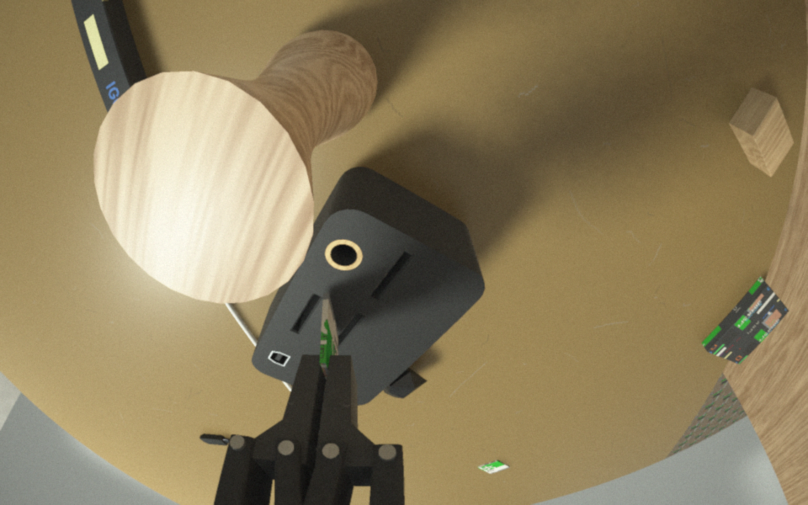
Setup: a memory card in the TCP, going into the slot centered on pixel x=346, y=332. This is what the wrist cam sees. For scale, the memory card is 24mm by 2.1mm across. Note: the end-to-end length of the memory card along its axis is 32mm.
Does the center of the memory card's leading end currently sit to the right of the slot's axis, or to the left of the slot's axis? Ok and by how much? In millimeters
left, 8 mm

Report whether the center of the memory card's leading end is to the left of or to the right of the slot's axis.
left

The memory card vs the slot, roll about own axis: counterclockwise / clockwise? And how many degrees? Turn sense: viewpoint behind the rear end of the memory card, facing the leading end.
counterclockwise, 34 degrees

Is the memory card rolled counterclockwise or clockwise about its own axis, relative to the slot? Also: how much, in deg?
counterclockwise, 34 degrees

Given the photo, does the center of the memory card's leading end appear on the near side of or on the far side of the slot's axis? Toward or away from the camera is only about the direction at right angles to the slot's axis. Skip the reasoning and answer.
near side

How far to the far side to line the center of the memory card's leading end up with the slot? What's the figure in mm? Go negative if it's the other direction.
11

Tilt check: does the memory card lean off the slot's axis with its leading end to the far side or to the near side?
near side

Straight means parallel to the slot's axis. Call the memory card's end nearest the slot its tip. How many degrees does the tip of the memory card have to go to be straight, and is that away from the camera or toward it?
2°, away from the camera
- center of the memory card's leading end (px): (331, 313)
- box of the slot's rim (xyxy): [331, 314, 363, 349]
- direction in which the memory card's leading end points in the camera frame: [-0.11, -0.62, 0.77]
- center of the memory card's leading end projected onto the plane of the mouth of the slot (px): (331, 311)
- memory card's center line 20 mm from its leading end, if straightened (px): (324, 351)
